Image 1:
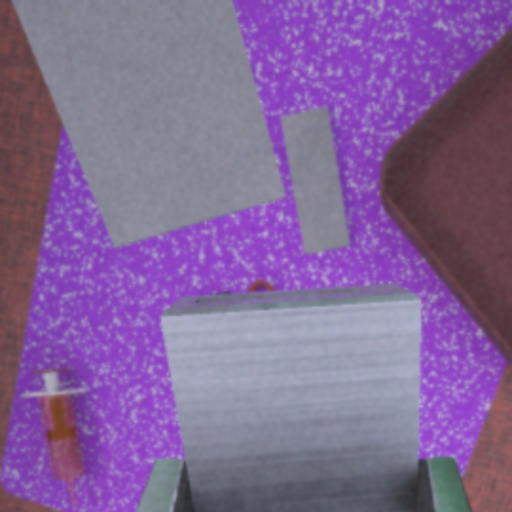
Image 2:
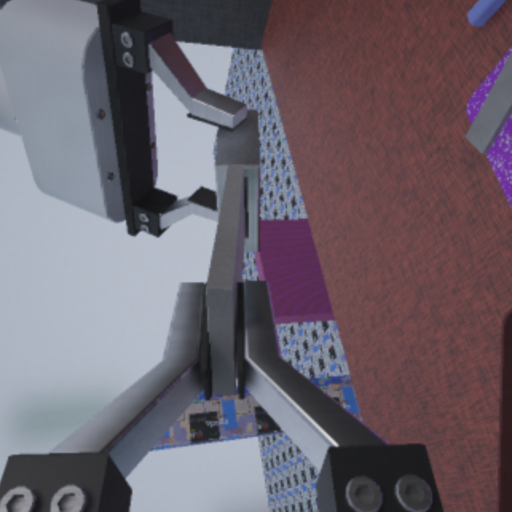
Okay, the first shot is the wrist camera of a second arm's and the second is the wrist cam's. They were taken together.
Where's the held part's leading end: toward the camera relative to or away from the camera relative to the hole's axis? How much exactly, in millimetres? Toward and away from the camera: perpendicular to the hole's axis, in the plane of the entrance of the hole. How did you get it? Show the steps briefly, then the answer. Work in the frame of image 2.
Image 2: tip at (237, 202), hole at (241, 209)
Image 1: tip at (202, 222), hole at (279, 295)
Let g be the gap along the axis, d the offset away from image 2's camera, and s the offset to the right in image 2
s ≈ -1.6 mm
In image 2 it looks -2.5 mm out along the axis: 0.57 g + 0.82 d + 0.01 s = -2.5
In image 1 it looks 12.9 mm out along the axis: 0.99 g + 0.12 s = 12.9
Solving: g = 13.2 mm, d = -12.2 mm
=> toward, 12.2 mm
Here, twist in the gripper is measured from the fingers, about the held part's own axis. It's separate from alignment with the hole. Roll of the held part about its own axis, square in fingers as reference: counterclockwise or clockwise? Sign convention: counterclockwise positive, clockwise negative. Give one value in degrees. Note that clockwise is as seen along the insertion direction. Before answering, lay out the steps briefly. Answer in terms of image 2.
Across its tip, its midline runs from (229, 202) to (244, 202)
Square in the fingers, that would run from (229, 202) to (244, 202)
So it's rolled about 0°
=> 0
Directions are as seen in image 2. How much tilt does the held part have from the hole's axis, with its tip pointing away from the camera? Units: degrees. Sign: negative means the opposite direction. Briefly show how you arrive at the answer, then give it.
If it were straight, the held part would be seen about 34° from end-on
It's seen about 22° from end-on
Its rear end leans 34 - 22 = 12° toward the camera, so its tip points away from the camera
=> 12
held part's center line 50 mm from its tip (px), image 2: (230, 269)
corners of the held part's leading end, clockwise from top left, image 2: (228, 163), (243, 163), (244, 238), (230, 238)
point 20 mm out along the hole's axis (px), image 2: (240, 239)
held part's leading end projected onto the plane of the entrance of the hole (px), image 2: (237, 184)
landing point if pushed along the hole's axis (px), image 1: (212, 300)
